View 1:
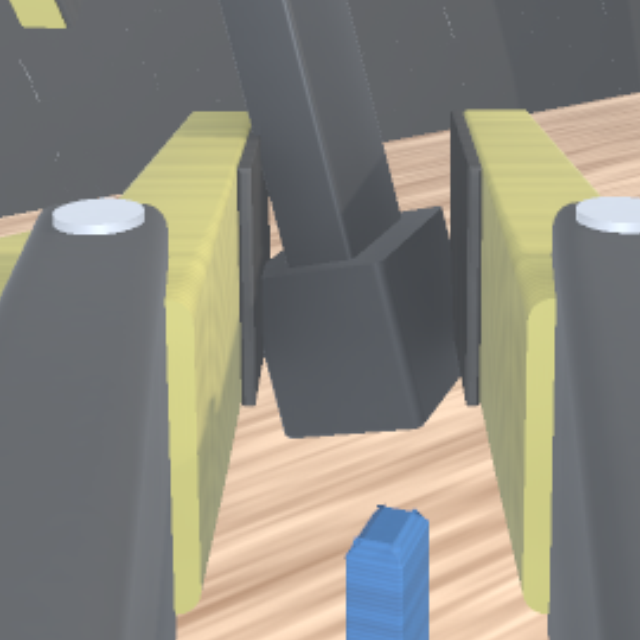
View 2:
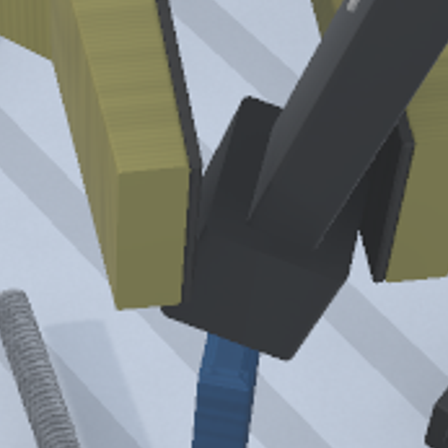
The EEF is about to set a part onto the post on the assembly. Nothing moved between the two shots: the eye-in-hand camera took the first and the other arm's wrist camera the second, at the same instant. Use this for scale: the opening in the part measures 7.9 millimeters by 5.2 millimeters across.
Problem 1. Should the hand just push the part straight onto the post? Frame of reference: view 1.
No. Tilt the part's upper end 13.8 deg to the right and 4.9 deg nearer to the camera, pivoting on its bottom. Twist it 2.4 deg anticlockwise, as seen from its upper end. Then guide it straight on.

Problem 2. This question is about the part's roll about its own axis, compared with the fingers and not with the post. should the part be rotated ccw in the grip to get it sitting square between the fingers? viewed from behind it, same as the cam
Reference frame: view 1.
yes

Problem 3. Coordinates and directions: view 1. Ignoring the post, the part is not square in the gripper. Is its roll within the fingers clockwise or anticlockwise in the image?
Clockwise
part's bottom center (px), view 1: (385, 395)
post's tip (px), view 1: (388, 524)
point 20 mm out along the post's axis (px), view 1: (388, 278)
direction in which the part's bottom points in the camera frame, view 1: [0.24, 0.97, 0.08]
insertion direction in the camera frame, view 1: [0.01, 0.99, 0.17]
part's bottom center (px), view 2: (242, 272)
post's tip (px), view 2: (231, 344)
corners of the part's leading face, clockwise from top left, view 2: (197, 183), (323, 231), (290, 365), (157, 316)
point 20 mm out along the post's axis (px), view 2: (248, 198)
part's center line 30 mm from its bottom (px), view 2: (382, 38)
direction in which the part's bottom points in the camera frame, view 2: [-0.25, 0.51, 0.82]
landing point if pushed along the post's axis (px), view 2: (234, 345)
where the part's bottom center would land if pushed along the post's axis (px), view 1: (385, 523)

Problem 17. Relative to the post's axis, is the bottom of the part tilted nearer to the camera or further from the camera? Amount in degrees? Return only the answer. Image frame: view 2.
further, 1.3 deg
